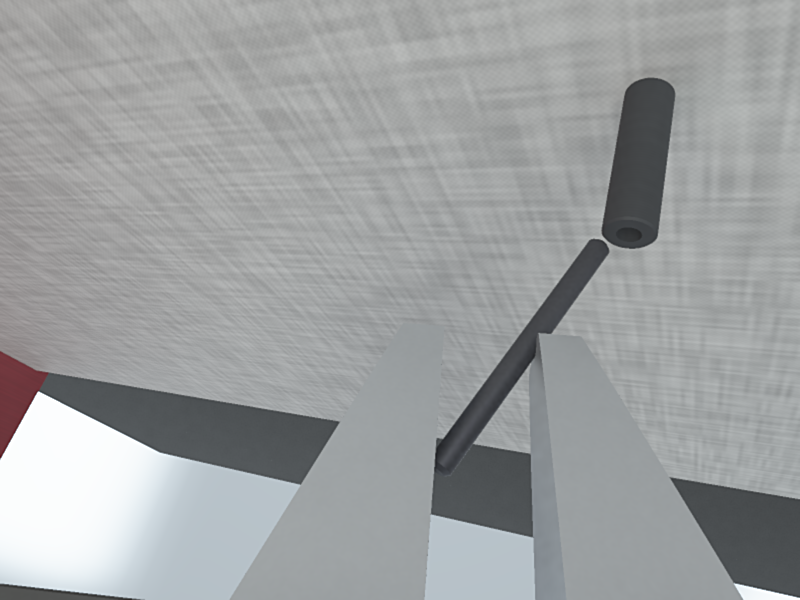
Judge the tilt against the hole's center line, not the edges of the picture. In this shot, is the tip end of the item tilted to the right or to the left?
It's tilted to the right.
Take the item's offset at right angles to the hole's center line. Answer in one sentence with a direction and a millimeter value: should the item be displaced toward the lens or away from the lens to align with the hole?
It should be displaced 1.5 mm toward the lens.
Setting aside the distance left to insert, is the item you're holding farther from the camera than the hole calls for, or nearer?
Farther
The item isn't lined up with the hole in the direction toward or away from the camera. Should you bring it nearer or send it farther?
Nearer
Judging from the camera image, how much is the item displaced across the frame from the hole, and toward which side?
4.5 mm toward the left
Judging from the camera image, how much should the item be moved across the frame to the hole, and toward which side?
4.5 mm toward the right
